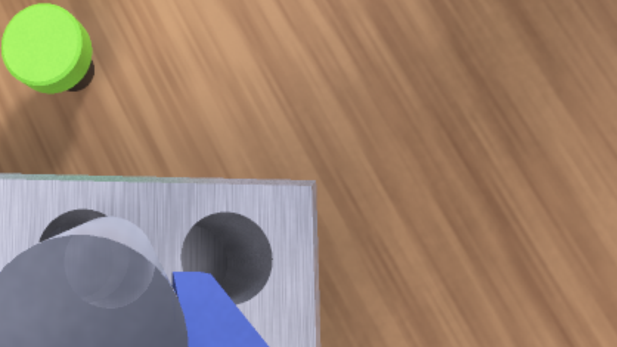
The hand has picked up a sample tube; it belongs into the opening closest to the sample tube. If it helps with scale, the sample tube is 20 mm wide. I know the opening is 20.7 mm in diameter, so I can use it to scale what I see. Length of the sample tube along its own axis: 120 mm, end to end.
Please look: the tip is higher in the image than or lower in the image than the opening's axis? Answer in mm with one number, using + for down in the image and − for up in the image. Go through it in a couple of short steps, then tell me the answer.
Tip at [109, 261], opening at [83, 255]
Gap along the axis ≈ 1.2 mm
Pushed straight in, it lands at [109, 262]
Its miss has a component of 6.5 px down in the image
Scale that way ≈ 4.56 px/mm
Offset = 6.5 / 4.56 = 1.4 mm
So: 1.4
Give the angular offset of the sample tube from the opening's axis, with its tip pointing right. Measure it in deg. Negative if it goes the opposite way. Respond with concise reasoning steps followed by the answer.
Tip at [109, 261]
50 mm back along its center line: [102, 280]
If it were straight, that would be at [128, 256]
The difference has a component of 25.3 px left
At about 5.94 px/mm, that's 25.3 / 5.94 = 4.3 mm
Its tail end leans asin(4.3 / 50) = 5° that way, so its tip points right
So: 5
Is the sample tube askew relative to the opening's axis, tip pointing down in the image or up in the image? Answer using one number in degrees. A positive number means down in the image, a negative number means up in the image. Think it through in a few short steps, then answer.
Tip at [109, 261]
50 mm back along its center line: [102, 280]
If it were straight, that would be at [128, 256]
The difference has a component of 24.1 px down in the image
At about 6.05 px/mm, that's 24.1 / 6.05 = 4.0 mm
Its tail end leans asin(4.0 / 50) = 5° that way, so its tip points up in the image
So: -5
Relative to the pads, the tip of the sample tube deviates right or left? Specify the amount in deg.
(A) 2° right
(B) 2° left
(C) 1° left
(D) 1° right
A
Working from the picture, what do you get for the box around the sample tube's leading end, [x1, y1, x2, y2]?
[69, 221, 150, 303]
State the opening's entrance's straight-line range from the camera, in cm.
21.0 cm
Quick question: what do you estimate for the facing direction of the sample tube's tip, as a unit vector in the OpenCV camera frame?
[0.04, 0.11, 0.99]
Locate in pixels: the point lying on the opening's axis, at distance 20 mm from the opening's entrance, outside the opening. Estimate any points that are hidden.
[86, 253]
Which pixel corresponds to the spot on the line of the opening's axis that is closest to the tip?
[83, 255]
